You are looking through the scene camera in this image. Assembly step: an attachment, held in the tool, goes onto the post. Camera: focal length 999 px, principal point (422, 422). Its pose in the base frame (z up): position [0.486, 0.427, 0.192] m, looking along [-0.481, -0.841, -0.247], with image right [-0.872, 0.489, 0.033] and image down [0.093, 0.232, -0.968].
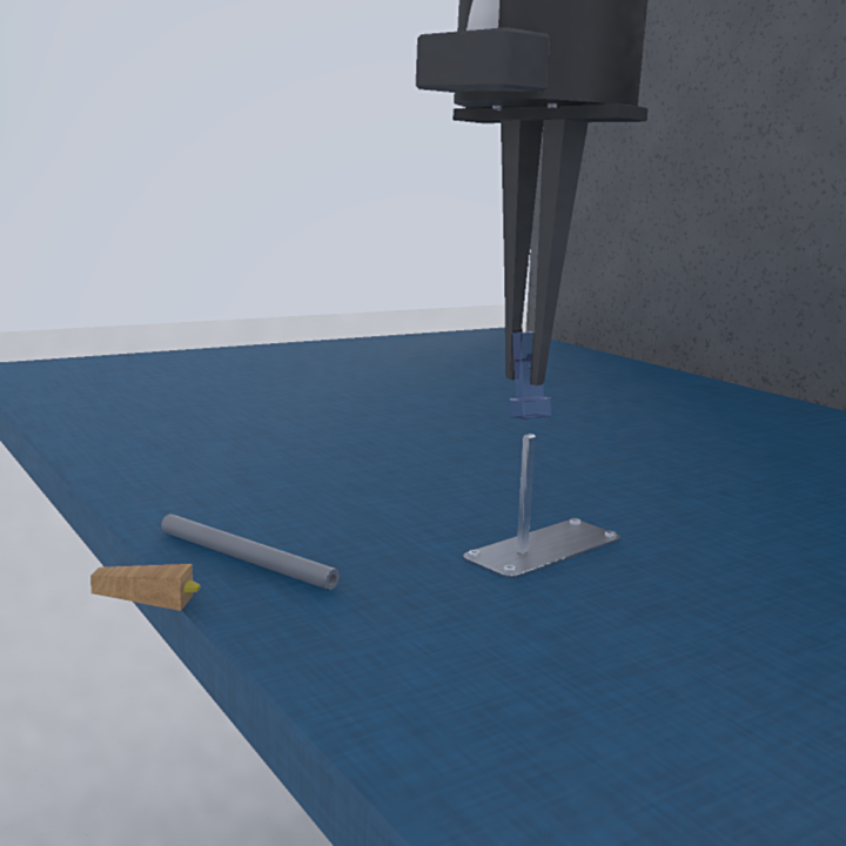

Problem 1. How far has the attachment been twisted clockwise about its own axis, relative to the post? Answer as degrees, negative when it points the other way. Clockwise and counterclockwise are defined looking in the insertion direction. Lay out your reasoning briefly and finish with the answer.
Across its leading end, its midline runs from (516, 418) to (544, 414)
Matched to the post, that would run from (519, 418) to (541, 414)
So it's rolled about 17° clockwise
So: 17
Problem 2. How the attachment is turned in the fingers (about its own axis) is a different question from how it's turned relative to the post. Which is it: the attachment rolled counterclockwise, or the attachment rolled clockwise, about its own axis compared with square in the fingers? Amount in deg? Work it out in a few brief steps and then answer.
Across its leading end, its midline runs from (516, 418) to (544, 414)
Square in the fingers, that would run from (519, 418) to (541, 414)
So it's rolled about 17° clockwise
So: clockwise, 17°
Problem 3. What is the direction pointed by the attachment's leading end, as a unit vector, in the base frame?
[-0.03, 0.15, -0.99]
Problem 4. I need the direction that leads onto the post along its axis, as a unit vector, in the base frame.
[0.00, 0.00, -1.00]
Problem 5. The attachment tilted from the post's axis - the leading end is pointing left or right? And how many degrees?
right, 6°
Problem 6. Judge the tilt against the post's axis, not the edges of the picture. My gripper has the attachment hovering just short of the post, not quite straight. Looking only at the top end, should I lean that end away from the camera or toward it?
Toward the camera.
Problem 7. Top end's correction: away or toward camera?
toward
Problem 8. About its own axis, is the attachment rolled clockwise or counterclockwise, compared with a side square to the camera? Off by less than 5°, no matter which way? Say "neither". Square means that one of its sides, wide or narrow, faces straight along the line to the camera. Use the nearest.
counterclockwise
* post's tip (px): (529, 434)
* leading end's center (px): (530, 416)
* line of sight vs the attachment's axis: 82°
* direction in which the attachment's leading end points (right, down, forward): [0.07, 0.99, 0.13]
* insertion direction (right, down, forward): [-0.03, 0.97, 0.25]
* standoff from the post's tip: 9.3 mm
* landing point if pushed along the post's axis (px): (529, 434)
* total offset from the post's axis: 0.1 mm
